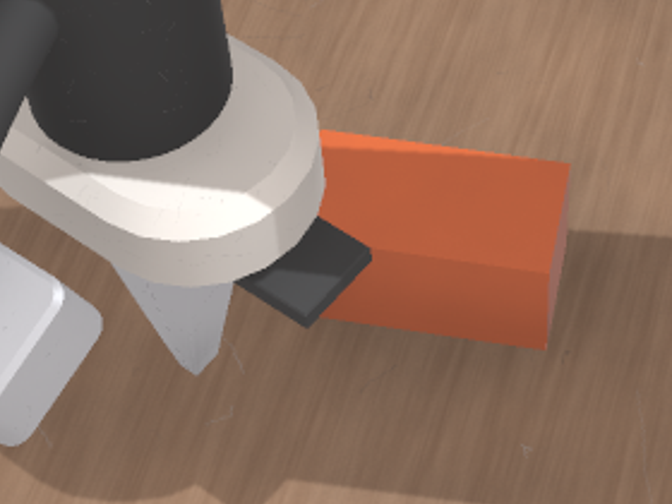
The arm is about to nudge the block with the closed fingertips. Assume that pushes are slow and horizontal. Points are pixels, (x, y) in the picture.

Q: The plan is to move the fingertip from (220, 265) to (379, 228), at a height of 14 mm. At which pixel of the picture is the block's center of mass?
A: (433, 240)

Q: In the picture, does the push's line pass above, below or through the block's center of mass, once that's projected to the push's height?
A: Above it

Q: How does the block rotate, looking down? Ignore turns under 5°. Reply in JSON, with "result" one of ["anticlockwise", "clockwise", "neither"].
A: {"result": "clockwise"}
